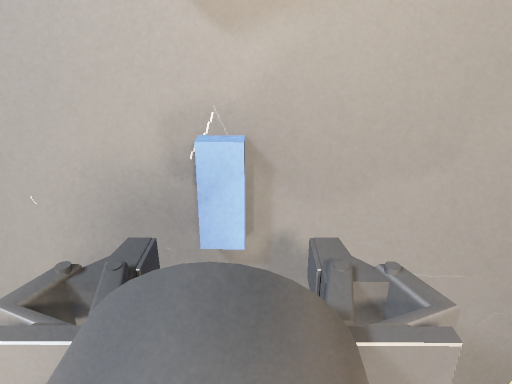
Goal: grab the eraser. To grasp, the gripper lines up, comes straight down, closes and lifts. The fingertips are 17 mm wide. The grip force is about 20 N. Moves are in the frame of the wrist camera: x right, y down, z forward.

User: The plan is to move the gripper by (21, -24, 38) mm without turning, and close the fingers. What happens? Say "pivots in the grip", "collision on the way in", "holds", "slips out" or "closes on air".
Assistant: collision on the way in

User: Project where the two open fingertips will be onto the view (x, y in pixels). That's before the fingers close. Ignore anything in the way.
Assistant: (225, 191) and (341, 191)

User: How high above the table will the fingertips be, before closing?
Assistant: 3 mm
